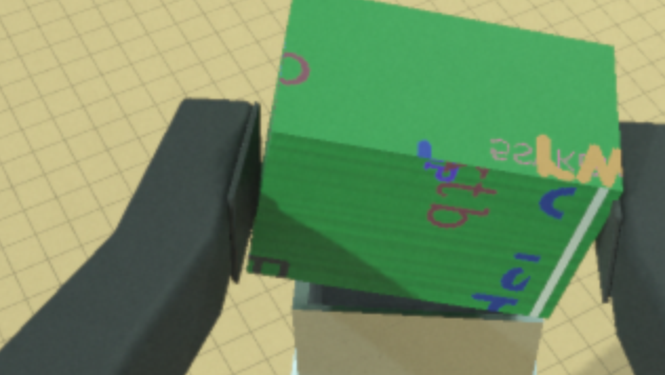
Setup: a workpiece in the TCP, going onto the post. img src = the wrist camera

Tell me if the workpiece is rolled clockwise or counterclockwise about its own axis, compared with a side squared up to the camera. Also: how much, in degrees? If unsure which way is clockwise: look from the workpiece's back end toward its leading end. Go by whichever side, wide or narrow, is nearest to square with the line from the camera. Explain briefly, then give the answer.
Across its leading end, its midline runs from (256, 202) to (547, 249)
Square to the camera, that would run from (264, 176) to (544, 276)
So it's rolled about 13° counterclockwise
=> Counterclockwise, 13°
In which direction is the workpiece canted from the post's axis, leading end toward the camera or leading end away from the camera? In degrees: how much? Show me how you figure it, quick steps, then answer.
Leading end at (404, 226)
20 mm back along its center line: (438, 131)
If it were straight, that would be at (407, 124)
The difference has a component of 2.9 px toward the camera
At about 6.52 px/mm, that's 2.9 / 6.52 = 0.4 mm
Its back end leans asin(0.4 / 20) = 1° that way, so its leading end points away from the camera
=> Away, 1°
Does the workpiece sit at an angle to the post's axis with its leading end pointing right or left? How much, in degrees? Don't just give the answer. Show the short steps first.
Leading end at (404, 226)
20 mm back along its center line: (438, 131)
If it were straight, that would be at (407, 124)
The difference has a component of 31.0 px right
At about 8.58 px/mm, that's 31.0 / 8.58 = 3.6 mm
Its back end leans asin(3.6 / 20) = 10° that way, so its leading end points left
=> Left, 10°
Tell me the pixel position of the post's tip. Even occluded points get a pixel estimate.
(420, 264)
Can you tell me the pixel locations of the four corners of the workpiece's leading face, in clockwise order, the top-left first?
(266, 136), (546, 184), (548, 320), (245, 274)
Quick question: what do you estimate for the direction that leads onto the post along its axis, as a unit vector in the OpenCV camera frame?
[-0.04, 0.60, 0.80]
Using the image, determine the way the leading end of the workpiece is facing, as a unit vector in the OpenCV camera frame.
[-0.22, 0.57, 0.79]
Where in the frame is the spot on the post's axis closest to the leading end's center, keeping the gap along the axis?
(422, 222)
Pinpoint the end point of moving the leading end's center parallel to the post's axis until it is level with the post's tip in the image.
(403, 269)
